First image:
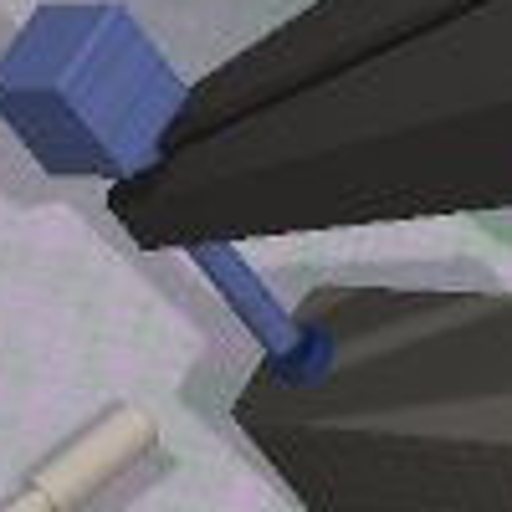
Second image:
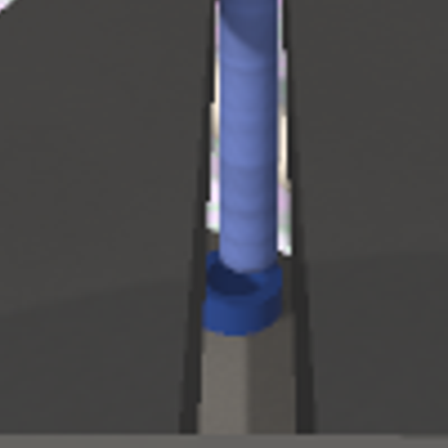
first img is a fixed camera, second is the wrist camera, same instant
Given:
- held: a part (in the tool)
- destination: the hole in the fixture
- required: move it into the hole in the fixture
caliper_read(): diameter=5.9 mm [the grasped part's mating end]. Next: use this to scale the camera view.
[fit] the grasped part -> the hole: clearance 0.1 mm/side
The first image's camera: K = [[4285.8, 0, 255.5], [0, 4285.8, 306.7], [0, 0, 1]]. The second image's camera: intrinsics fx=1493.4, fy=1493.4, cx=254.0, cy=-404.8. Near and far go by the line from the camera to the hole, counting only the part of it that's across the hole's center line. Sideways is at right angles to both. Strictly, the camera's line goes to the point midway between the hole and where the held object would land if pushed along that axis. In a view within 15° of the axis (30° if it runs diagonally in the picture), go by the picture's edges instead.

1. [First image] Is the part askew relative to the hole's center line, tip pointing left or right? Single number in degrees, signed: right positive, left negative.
0
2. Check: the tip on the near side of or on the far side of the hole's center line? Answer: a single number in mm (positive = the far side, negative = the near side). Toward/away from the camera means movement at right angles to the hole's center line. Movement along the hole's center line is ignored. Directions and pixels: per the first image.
2
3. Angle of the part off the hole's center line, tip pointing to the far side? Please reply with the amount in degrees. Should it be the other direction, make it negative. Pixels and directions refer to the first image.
0
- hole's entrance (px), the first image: [297, 347]
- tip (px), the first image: [286, 345]
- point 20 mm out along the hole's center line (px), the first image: [227, 259]
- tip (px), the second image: [248, 262]
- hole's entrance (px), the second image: [235, 276]
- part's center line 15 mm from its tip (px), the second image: [249, 126]
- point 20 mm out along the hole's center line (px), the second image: [236, 92]
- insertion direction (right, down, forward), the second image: [-0.01, 0.98, 0.19]
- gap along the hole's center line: 0 mm
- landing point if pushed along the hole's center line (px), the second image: [248, 263]
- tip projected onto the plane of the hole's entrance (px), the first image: [286, 346]
